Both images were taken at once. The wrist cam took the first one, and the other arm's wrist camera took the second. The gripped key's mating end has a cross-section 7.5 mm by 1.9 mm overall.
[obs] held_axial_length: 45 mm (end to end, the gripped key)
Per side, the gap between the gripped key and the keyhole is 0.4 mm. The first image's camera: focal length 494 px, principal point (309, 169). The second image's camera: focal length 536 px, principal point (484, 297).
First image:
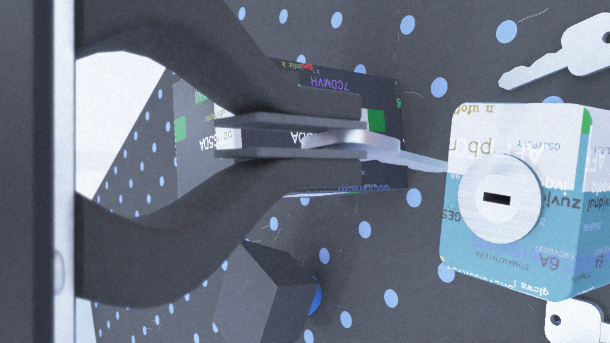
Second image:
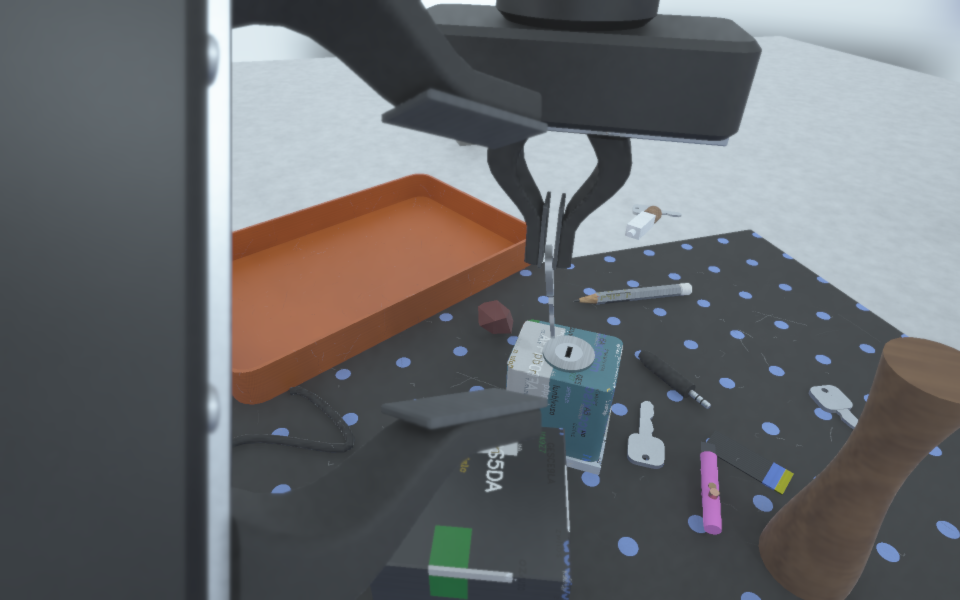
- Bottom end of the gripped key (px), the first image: (442, 168)
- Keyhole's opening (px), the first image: (496, 198)
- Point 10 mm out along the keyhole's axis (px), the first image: (476, 199)
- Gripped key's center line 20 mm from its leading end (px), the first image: (395, 157)
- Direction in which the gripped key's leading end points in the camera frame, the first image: [0.76, 0.14, 0.64]
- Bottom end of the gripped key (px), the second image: (552, 336)
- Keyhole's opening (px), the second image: (568, 352)
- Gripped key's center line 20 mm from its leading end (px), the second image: (551, 301)
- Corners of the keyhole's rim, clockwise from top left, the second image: (567, 346), (573, 347), (569, 358), (564, 356)
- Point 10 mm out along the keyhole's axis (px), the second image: (571, 336)
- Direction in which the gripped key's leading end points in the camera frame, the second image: [0.11, 0.83, 0.54]
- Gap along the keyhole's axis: 14.3 mm
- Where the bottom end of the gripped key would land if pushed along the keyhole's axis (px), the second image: (550, 359)
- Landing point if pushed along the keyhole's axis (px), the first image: (472, 168)
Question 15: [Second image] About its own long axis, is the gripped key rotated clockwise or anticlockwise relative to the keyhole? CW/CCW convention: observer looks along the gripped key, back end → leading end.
Anticlockwise
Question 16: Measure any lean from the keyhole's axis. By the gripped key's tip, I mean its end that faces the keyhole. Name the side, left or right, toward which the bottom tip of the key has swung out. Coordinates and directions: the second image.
right
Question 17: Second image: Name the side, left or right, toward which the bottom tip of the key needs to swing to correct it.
left
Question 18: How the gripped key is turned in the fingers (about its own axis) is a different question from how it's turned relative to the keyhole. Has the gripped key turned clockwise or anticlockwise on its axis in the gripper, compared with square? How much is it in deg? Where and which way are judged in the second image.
6° anticlockwise
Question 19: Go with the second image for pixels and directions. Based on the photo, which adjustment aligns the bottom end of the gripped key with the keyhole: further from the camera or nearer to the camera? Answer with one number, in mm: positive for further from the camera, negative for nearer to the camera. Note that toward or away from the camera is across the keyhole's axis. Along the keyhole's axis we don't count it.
7.6
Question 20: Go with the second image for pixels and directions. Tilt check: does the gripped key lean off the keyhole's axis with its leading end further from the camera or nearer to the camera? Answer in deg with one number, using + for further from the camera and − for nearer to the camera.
-1
